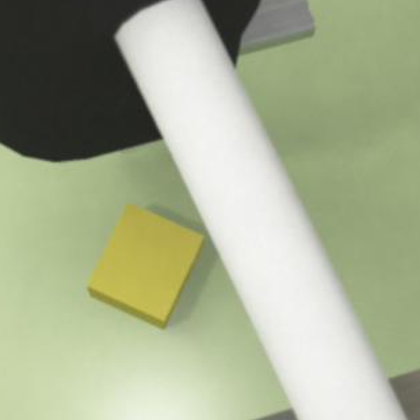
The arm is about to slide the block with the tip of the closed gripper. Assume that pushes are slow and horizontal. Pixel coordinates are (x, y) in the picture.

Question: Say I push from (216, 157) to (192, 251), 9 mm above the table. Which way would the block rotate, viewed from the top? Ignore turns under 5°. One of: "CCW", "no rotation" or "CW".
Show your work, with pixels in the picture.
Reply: In the picture, it goes mostly down.
The center of mass is at (146, 267).
The push's line passes right of the center of mass.
Pushing down, right of the center of mass, turns it clockwise.
Answer: CW
